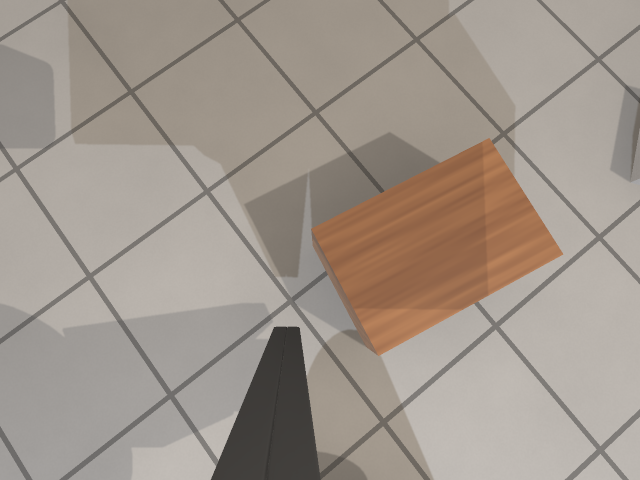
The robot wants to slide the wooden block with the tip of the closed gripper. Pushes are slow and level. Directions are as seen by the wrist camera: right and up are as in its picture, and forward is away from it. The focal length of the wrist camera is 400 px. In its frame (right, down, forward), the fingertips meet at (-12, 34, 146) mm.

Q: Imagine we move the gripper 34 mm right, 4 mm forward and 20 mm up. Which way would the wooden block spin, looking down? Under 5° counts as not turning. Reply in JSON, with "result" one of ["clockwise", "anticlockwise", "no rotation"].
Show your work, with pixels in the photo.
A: The push goes from (287, 332) to (379, 277).
In the photo, it goes mostly right.
The center of mass is at (423, 249).
The push's line passes through the center of mass.
Pushing right, through the center of mass, slides it with almost no turn.
Answer: {"result": "no rotation"}
